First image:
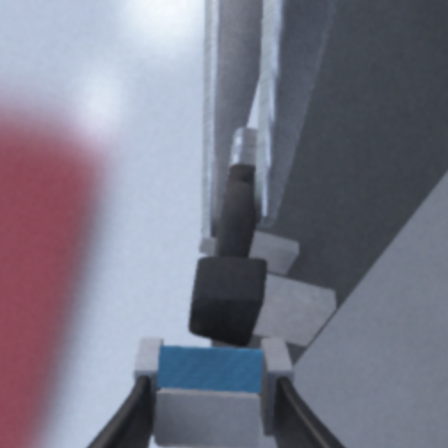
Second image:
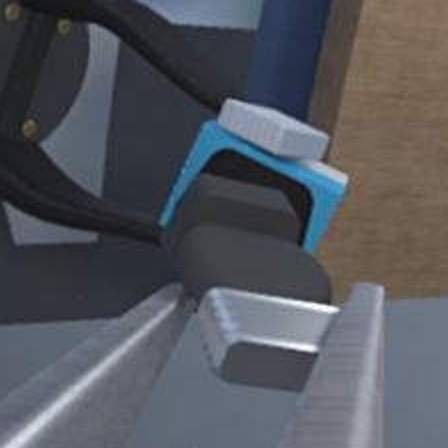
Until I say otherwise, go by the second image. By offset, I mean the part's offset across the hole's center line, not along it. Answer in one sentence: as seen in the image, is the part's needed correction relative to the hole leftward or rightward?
Its needed correction is rightward.
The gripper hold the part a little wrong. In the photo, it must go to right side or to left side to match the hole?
Right side
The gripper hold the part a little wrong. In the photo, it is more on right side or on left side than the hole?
Left side
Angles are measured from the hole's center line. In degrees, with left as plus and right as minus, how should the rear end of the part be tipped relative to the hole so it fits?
+21°
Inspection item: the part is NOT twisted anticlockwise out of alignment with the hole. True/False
False
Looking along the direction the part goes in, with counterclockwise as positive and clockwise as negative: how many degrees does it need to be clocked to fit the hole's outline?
-7°
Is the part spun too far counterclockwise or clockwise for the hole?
Counterclockwise
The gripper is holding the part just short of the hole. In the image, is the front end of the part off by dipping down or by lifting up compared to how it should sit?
up
